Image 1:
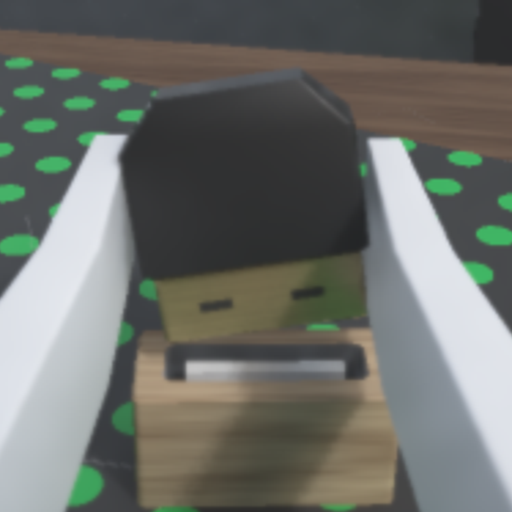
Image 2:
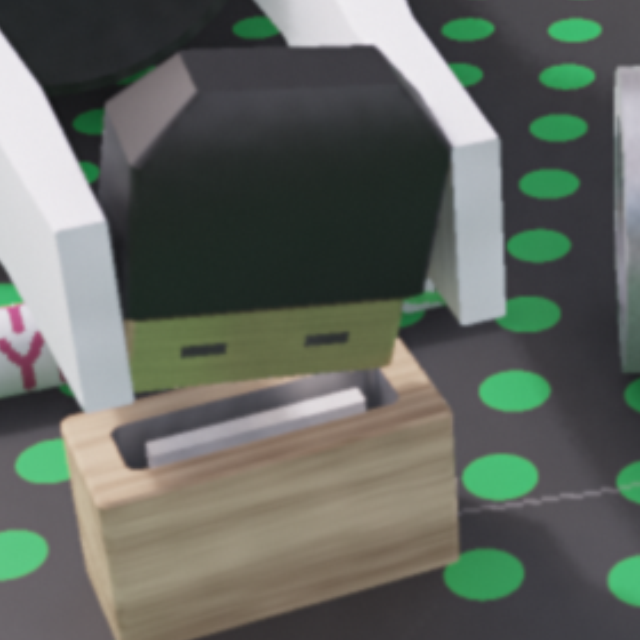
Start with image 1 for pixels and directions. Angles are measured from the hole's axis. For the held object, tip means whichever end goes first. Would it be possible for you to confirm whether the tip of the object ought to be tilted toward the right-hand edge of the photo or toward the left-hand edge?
It ought to be tilted toward the left-hand edge.

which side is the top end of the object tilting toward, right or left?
left

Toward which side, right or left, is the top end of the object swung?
left

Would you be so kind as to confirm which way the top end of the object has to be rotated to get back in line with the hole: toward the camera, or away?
Toward

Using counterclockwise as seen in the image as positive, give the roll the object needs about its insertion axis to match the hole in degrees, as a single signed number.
2

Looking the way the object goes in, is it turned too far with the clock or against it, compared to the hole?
With it

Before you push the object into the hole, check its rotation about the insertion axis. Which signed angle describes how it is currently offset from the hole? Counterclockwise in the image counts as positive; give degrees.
-2°
